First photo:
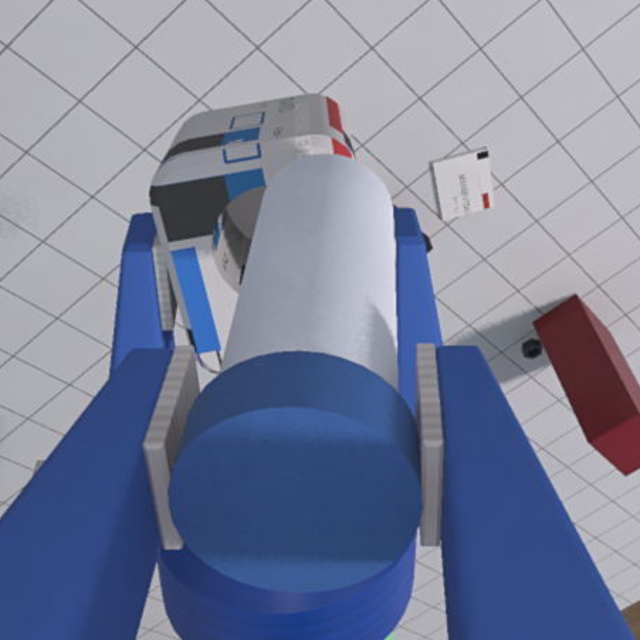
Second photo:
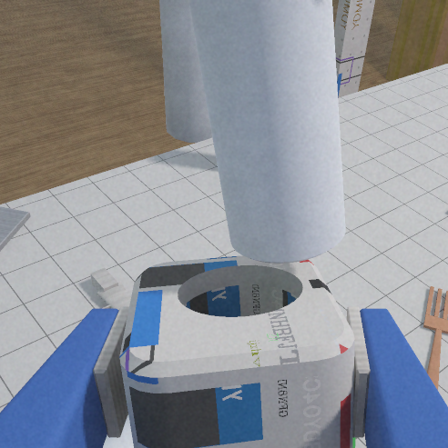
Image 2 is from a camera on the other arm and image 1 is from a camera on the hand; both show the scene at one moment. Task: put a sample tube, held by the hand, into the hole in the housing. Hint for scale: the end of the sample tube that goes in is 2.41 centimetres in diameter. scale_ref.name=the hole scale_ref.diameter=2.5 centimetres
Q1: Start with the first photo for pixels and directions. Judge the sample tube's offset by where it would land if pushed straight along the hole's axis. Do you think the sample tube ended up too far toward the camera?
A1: Yes
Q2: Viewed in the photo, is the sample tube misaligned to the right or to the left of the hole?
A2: Right
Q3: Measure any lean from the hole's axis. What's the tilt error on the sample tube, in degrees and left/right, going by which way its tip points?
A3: 4° right
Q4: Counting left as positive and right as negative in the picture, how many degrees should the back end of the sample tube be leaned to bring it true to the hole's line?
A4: -4°
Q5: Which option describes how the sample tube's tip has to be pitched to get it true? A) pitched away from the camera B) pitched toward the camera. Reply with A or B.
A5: A
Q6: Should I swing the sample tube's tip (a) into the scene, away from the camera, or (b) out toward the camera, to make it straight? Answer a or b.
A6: a
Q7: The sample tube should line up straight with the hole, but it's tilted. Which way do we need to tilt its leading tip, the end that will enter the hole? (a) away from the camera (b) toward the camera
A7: a
